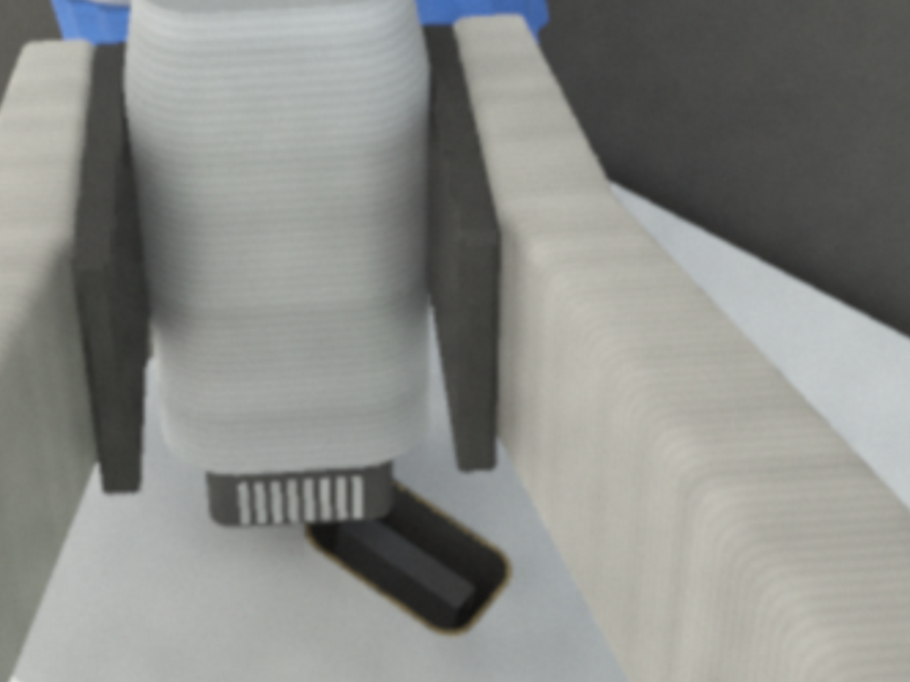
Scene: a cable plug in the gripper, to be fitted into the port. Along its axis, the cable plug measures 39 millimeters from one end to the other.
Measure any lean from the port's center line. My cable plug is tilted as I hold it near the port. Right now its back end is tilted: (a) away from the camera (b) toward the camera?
a
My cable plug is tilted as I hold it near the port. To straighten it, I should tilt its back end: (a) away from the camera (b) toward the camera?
b
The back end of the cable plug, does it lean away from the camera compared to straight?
Yes
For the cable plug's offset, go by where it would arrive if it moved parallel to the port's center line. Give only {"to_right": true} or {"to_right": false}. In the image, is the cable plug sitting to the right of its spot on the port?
{"to_right": false}
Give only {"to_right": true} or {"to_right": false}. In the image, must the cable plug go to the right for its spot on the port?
{"to_right": true}
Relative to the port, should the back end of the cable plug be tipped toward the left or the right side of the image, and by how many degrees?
Toward the right side, 7.1 degrees
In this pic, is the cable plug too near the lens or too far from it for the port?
Too far
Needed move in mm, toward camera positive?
1.3 mm
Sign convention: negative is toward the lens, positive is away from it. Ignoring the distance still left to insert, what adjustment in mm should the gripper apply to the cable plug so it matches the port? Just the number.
-1.3
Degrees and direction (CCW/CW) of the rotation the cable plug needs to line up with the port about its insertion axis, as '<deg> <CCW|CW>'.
40.4 CW
